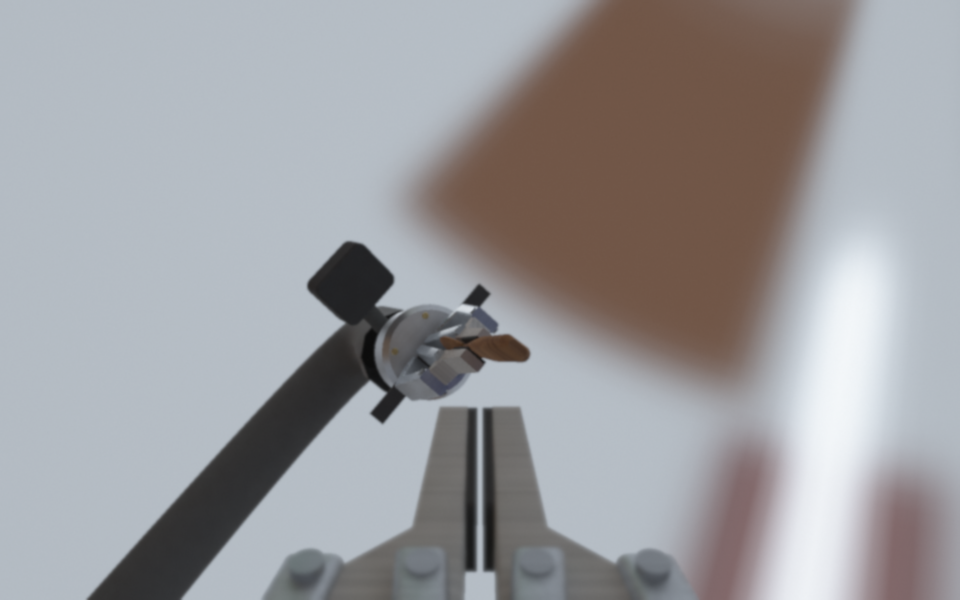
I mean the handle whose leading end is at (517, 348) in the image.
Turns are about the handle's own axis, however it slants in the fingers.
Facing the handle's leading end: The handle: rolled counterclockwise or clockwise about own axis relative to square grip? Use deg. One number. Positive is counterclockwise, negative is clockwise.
5
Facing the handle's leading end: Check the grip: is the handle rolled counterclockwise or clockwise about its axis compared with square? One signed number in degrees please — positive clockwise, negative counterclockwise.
-5
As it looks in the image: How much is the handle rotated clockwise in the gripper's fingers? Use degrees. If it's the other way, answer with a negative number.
-5
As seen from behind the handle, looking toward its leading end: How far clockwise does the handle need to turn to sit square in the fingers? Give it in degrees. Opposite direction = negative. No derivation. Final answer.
-5
